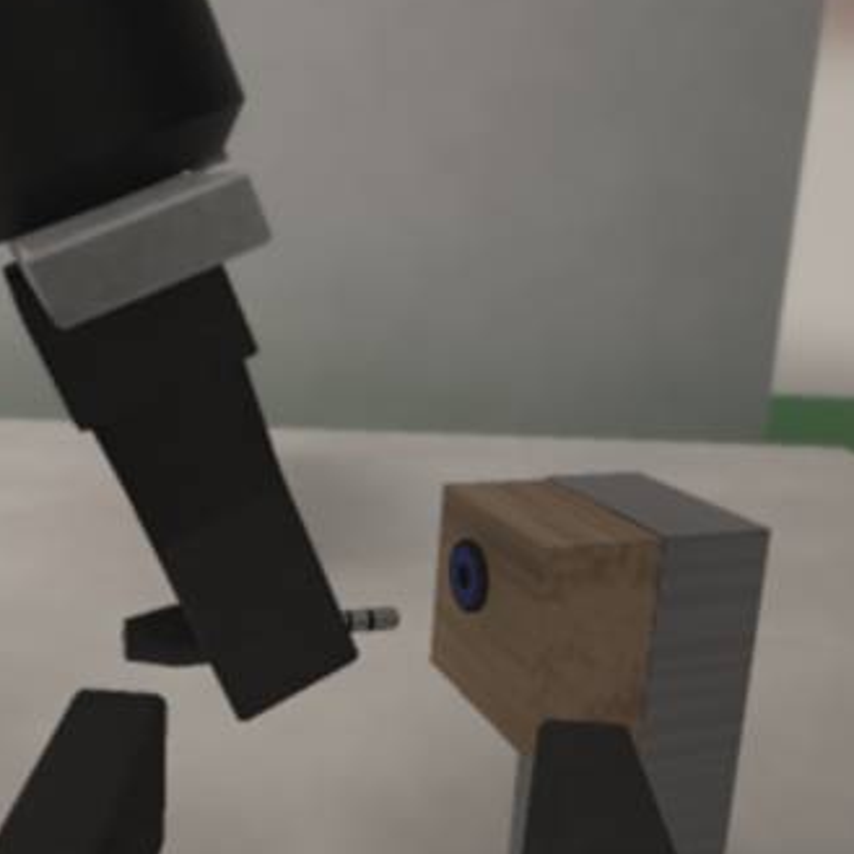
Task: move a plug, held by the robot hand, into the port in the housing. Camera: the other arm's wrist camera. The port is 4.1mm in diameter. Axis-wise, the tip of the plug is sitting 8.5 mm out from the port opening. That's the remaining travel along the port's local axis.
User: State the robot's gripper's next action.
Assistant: Shift the plug 5.4 mm toward the top of the picture and 8.1 mm to the near side. Then slide it straight in.
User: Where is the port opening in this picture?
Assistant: [463, 576]
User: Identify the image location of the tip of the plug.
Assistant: [396, 617]
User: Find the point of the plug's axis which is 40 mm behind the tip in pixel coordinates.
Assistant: [135, 638]
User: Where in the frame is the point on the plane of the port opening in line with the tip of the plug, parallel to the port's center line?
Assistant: [445, 612]
